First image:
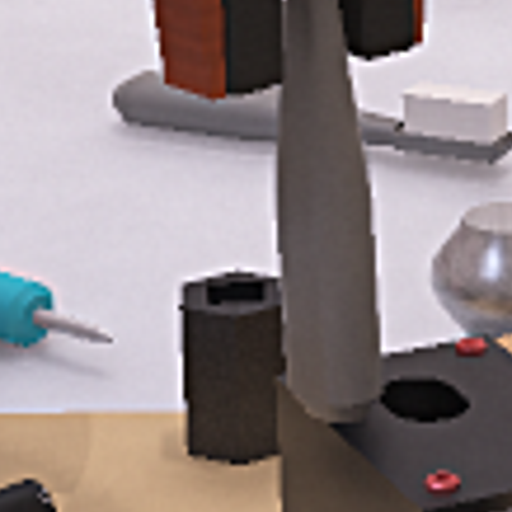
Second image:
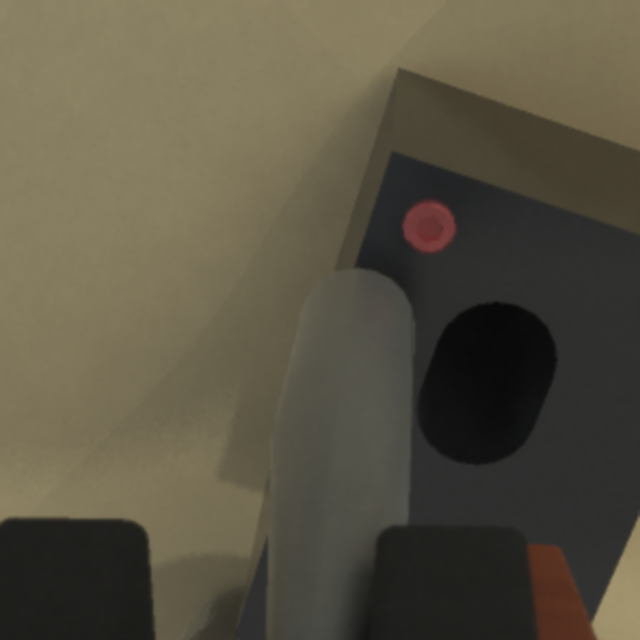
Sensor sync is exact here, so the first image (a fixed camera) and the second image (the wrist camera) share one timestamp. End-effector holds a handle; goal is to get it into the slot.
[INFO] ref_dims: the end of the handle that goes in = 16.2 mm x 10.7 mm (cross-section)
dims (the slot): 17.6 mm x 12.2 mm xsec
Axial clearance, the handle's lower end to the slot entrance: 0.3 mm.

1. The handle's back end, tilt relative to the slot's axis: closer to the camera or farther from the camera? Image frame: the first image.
farther
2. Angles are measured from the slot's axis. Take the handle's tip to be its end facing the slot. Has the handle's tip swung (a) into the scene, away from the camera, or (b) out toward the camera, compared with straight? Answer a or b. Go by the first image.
b
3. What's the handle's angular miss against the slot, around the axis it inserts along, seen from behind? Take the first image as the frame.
17 degrees counterclockwise
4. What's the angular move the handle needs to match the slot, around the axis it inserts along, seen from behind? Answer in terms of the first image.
17 degrees clockwise
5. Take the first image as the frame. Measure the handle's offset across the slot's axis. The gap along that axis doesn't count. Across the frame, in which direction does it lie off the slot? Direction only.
left
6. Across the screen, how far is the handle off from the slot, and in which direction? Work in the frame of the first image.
12.8 mm to the left
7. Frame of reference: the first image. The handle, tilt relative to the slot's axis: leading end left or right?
right
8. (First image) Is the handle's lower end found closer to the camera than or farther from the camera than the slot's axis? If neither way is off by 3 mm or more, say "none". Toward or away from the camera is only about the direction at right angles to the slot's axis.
closer
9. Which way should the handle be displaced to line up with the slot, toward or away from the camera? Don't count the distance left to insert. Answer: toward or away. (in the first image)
away
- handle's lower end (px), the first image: (337, 412)
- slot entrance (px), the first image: (422, 399)
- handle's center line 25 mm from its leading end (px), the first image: (327, 255)
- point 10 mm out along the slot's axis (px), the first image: (420, 338)
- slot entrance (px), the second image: (486, 385)
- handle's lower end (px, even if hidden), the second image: (359, 337)
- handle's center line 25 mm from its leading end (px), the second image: (346, 433)
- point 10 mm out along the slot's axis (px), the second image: (489, 426)
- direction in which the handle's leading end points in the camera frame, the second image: [-0.01, -0.43, 0.90]
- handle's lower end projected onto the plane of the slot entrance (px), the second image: (359, 336)
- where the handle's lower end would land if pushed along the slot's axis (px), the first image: (337, 414)
